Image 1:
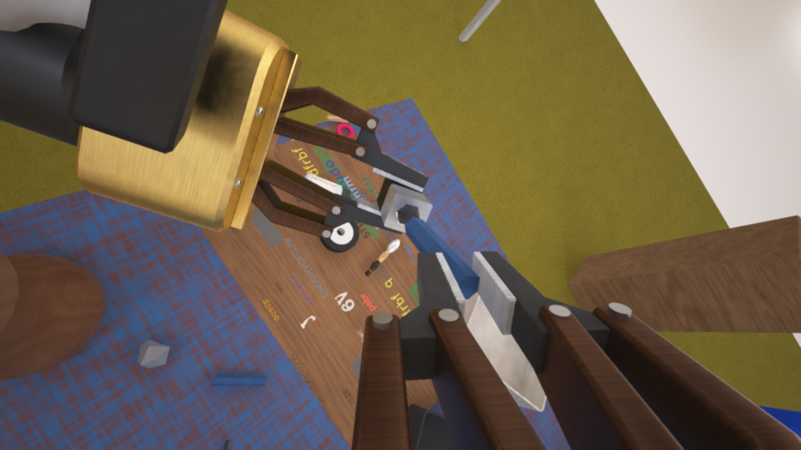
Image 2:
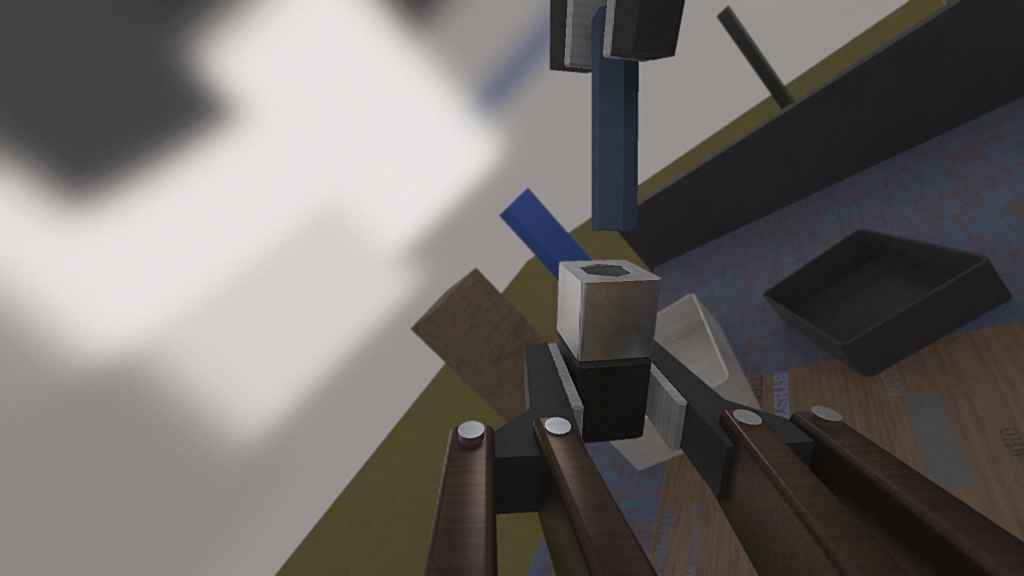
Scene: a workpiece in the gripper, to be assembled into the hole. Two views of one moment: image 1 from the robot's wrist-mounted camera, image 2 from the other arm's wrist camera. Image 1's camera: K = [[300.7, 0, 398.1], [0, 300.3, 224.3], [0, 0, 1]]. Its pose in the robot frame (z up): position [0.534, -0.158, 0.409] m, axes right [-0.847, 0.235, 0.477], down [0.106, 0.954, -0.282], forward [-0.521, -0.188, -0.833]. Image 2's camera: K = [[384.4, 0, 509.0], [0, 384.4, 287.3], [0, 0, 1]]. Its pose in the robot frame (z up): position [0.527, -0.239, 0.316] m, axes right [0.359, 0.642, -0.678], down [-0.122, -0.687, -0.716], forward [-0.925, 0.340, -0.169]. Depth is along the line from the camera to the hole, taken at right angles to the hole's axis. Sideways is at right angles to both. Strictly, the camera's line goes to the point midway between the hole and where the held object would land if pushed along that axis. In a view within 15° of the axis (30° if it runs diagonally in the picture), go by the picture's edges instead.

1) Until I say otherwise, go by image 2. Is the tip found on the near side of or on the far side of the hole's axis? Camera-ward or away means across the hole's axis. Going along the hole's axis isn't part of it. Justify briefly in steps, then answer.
Image 2: tip at (613, 230), hole at (606, 269)
Image 1: tip at (414, 227), hole at (408, 215)
Let g be the gap along the axis, d the offset away from image 2's camera, and s the offset to the right in image 2
s ≈ 1.1 mm
In image 2 it looks 9.7 mm out along the axis: 0.97 g + 0.24 d = 9.7
In image 1 it looks 6.3 mm out along the axis: 0.38 g + 0.88 d + 0.29 s = 6.3
Solving: g = 9.3 mm, d = 2.8 mm
=> far side

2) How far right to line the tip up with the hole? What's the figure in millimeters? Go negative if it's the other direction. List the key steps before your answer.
Tip at (613, 230), hole at (606, 269)
Gap along the axis ≈ 9.3 mm
Pushed straight in, it lands at (611, 267)
Its miss has a component of 4.7 px right
Scale that way ≈ 4.22 px/mm
Offset = 4.7 / 4.22 = 1.1 mm
=> -1.1

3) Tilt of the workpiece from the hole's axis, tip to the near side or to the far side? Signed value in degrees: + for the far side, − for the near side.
-11

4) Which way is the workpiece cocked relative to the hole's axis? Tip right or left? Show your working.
Tip at (613, 230)
30 mm back along its center line: (614, 100)
If it were straight, that would be at (624, 92)
The difference has a component of 9.4 px left
At about 4.6 px/mm, that's 9.4 / 4.6 = 2.0 mm
Its tail end leans asin(2.0 / 30) = 4° that way, so its tip points right
=> right

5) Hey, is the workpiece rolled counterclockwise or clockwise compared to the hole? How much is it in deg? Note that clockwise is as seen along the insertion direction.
1° clockwise

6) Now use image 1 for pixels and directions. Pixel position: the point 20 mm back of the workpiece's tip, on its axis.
(432, 247)

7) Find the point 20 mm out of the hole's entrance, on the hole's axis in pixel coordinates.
(416, 230)

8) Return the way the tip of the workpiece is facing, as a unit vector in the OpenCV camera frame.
[-0.33, -0.42, 0.84]

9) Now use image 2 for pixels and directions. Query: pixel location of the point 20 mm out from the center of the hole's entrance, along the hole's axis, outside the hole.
(612, 184)

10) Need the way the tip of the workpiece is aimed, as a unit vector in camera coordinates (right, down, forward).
[0.02, 1.00, 0.10]

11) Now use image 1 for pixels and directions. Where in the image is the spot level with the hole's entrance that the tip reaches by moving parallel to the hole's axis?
(410, 220)

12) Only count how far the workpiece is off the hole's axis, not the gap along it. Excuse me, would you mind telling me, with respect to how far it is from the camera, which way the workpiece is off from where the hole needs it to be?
Too far from the camera

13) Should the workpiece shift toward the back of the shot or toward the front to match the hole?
Toward the front
